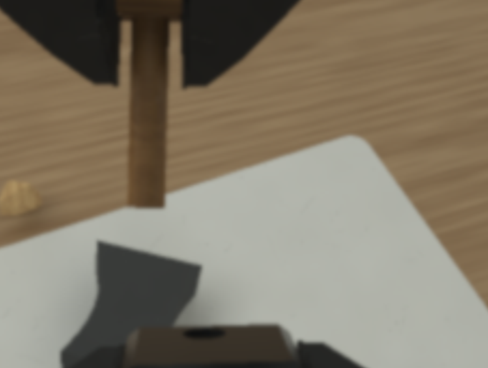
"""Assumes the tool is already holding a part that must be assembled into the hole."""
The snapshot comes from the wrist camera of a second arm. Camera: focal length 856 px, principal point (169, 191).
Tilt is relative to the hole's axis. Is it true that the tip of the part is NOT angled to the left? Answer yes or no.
no

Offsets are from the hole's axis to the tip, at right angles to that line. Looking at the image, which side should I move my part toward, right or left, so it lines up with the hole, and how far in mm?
Right, 10 mm
